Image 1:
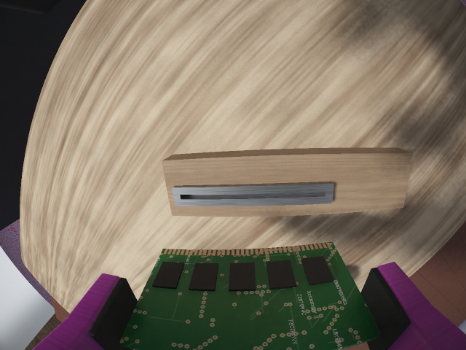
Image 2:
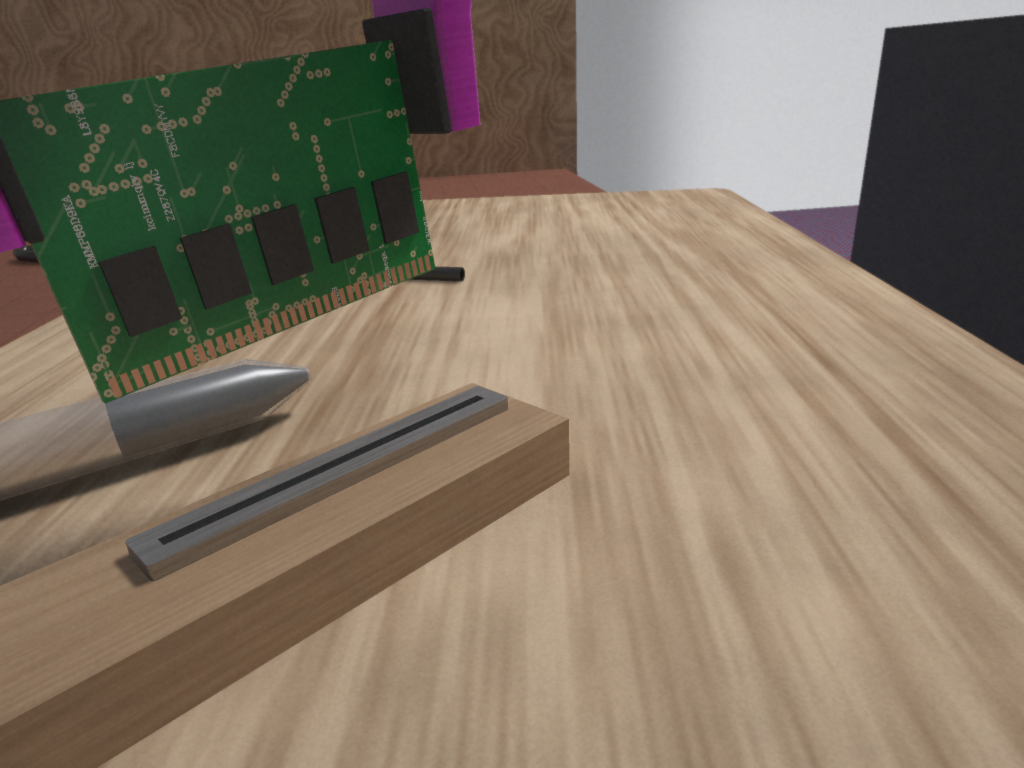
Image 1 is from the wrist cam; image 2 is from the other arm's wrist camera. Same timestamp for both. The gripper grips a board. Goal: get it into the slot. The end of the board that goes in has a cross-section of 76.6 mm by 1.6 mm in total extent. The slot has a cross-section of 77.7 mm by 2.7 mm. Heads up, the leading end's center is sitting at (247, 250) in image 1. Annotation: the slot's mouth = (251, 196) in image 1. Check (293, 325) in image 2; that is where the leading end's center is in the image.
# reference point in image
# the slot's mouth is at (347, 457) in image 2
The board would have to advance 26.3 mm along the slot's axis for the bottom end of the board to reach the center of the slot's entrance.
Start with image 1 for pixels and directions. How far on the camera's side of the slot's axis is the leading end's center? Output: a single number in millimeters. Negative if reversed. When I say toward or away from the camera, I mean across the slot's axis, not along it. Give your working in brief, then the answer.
Image 1: leading end at (247, 250), slot at (251, 196)
Image 2: leading end at (293, 325), slot at (347, 457)
Let g be the gap along the axis, d the offset away from image 1's camera, and s the offset to the right in image 1
s ≈ 2.0 mm
In image 1 it looks 23.3 mm out along the axis: 0.41 g + 0.91 d - 0.02 s = 23.3
In image 2 it looks 29.0 mm out along the axis: 0.88 g + 0.44 d - 0.16 s = 29.0
Solving: g = 26.5 mm, d = 13.7 mm
So: -13.7
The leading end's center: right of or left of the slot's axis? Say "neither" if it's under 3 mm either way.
neither
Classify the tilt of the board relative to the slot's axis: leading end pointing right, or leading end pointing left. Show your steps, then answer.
Leading end at (247, 250)
30 mm back along its center line: (249, 306)
If it were straight, that would be at (239, 305)
The difference has a component of 10.0 px right
At about 3.11 px/mm, that's 10.0 / 3.11 = 3.2 mm
Its back end leans asin(3.2 / 30) = 6° that way, so its leading end points left
So: left
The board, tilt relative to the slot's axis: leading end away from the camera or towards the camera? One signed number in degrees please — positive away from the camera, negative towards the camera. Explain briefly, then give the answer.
If it were straight, the board would be seen about 39° from end-on
It's seen about 39° from end-on
Its back end leans 39 - 39 = 0°
So: 0
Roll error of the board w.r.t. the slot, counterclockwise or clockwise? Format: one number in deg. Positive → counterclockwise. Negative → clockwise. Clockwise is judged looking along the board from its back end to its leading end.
-1
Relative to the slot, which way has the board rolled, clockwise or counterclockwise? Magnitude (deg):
clockwise, 1 deg
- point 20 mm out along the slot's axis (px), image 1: (248, 215)
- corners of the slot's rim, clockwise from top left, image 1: (181, 194), (324, 191), (324, 196), (181, 199)
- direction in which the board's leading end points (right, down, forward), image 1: [0.04, -0.33, 0.94]
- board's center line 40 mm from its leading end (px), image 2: (234, 125)
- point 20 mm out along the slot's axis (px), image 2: (333, 369)
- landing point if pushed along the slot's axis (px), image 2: (313, 436)
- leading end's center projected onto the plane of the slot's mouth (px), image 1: (251, 219)
